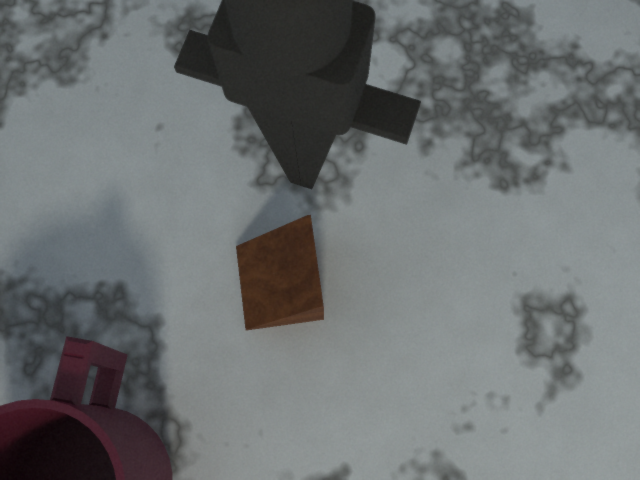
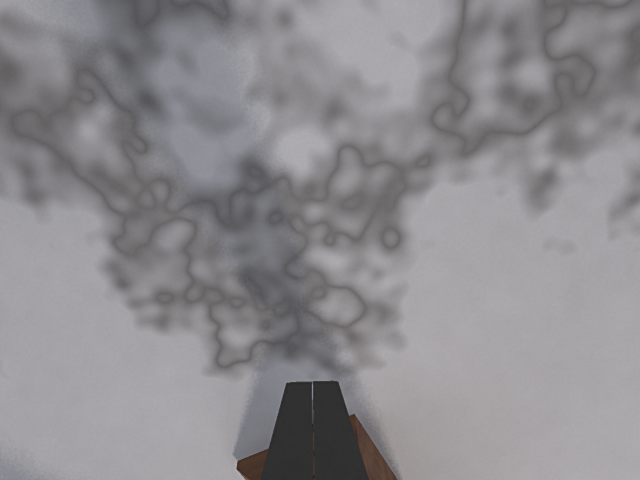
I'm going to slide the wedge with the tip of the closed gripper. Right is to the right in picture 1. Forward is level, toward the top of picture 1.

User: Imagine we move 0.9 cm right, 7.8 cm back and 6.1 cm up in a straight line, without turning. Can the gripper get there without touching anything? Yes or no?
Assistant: No
